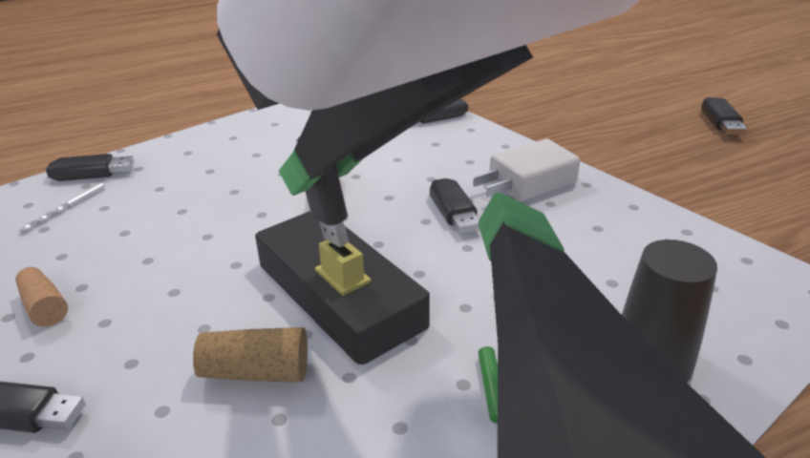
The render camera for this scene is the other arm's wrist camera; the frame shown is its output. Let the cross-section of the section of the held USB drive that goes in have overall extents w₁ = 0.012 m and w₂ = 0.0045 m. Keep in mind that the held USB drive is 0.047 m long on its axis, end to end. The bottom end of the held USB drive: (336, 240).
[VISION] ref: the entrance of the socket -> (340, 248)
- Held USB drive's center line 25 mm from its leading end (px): (322, 188)
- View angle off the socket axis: 54 degrees

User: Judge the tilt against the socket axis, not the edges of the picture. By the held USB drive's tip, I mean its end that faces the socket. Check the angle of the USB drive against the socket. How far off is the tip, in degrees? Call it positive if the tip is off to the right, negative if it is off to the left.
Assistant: +8°
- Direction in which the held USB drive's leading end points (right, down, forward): [0.16, 0.84, 0.52]
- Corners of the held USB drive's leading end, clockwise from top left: (323, 238), (331, 233), (348, 242), (340, 247)

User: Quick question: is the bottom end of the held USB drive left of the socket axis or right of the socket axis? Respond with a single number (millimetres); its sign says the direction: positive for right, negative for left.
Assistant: -1.5

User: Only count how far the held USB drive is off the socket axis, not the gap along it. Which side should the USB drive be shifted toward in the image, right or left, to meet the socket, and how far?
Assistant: Right, 1.5 mm

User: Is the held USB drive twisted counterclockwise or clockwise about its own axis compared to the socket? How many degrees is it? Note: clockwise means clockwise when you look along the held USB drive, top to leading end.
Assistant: Counterclockwise, 4 degrees
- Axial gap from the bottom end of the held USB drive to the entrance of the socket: 2.6 mm
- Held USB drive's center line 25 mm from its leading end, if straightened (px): (331, 189)

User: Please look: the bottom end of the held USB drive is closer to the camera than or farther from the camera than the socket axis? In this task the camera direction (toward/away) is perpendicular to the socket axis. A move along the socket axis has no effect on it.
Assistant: Farther
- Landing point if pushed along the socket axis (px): (336, 245)
